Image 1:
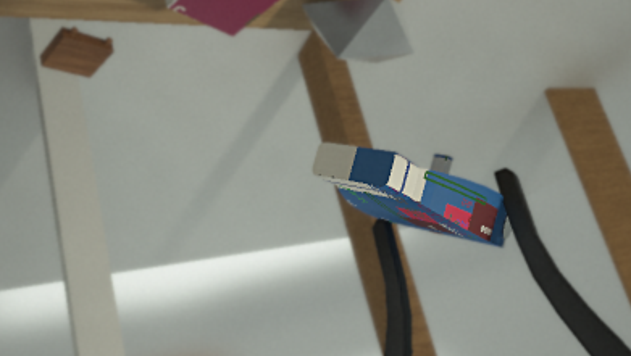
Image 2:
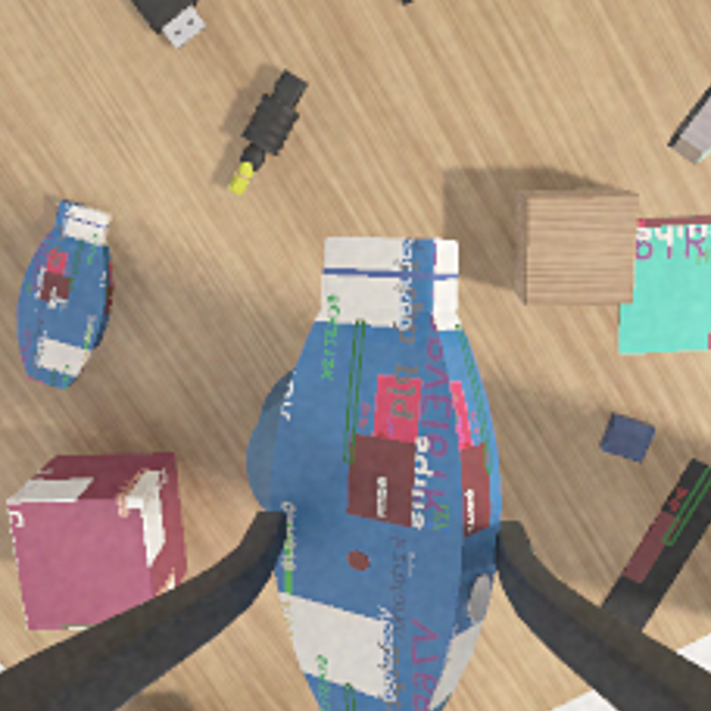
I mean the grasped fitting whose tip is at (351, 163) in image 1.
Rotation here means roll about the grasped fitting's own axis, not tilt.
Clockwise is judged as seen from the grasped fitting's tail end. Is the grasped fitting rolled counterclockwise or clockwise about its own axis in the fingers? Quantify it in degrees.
32.0° counterclockwise
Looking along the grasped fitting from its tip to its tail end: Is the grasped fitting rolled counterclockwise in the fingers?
no
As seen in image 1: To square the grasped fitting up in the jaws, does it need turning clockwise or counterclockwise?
counterclockwise
